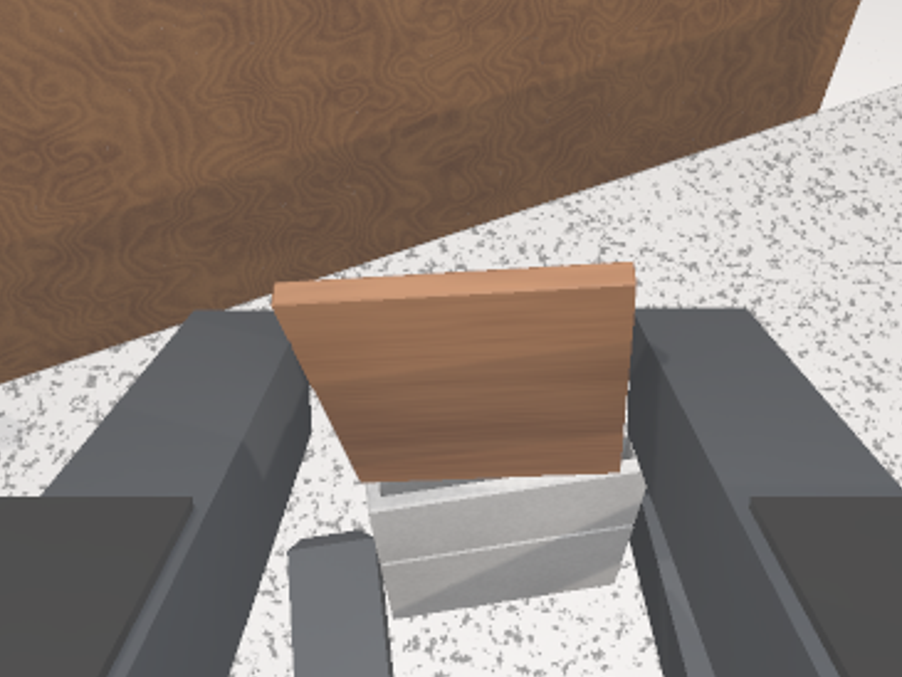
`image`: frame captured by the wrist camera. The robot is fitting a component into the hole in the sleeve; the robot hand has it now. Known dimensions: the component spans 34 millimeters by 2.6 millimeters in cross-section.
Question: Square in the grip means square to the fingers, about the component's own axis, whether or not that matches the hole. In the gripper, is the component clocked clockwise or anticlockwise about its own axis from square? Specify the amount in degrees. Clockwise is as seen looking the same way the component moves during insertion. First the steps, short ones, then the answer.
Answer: Across its bottom, its midline runs from (361, 474) to (619, 464)
Square in the fingers, that would run from (361, 473) to (619, 464)
So it's rolled about 0°
Answer: 0°

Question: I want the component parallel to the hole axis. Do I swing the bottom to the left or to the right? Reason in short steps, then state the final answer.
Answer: Bottom at (488, 469)
30 mm back along its center line: (466, 360)
If it were straight, that would be at (490, 347)
The difference has a component of 23.6 px to the left
At about 9.42 px/mm, that's 23.6 / 9.42 = 2.5 mm
Its upper end leans asin(2.5 / 30) = 5° that way, so its bottom points to the right
Answer: Left

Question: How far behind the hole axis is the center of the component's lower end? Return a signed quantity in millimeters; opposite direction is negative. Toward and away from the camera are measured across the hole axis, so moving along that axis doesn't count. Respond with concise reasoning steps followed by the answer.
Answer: Bottom at (488, 469), hole at (506, 465)
Gap along the axis ≈ 3.4 mm
Pushed straight in, it lands at (488, 480)
Its miss has a component of 15.4 px toward the viewer
Scale that way ≈ 7.0 px/mm
Offset = 15.4 / 7.0 = 2.2 mm
Answer: -2.2

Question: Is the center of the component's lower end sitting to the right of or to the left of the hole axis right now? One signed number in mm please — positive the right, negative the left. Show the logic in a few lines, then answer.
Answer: Bottom at (488, 469), hole at (506, 465)
Gap along the axis ≈ 3.4 mm
Pushed straight in, it lands at (488, 480)
Its miss has a component of 17.7 px to the left
Scale that way ≈ 7.43 px/mm
Offset = 17.7 / 7.43 = 2.4 mm
Answer: -2.4

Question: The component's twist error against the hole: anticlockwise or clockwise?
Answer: The twist error is clockwise.

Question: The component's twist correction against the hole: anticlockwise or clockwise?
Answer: The twist correction is anticlockwise.
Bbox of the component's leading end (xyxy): [360, 454, 620, 483]
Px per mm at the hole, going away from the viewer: 6.9
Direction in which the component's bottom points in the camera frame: [0.12, 0.60, 0.79]
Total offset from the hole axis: 3.2 mm
